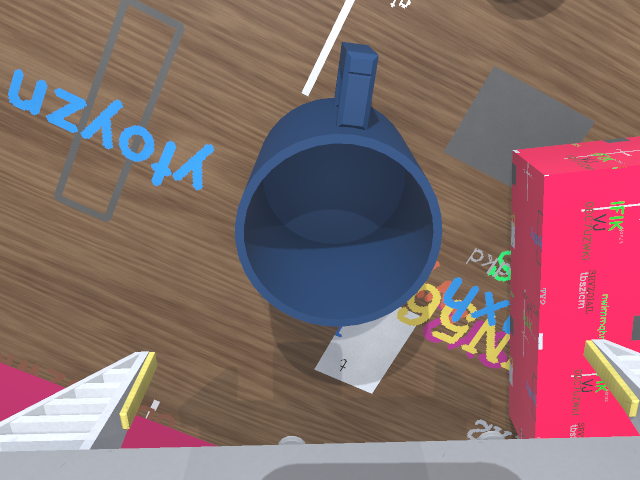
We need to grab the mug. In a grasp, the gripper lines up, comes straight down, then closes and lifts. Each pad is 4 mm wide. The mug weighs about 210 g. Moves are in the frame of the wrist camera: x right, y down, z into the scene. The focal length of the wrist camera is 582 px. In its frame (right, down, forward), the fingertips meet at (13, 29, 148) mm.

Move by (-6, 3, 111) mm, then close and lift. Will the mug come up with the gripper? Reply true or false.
false
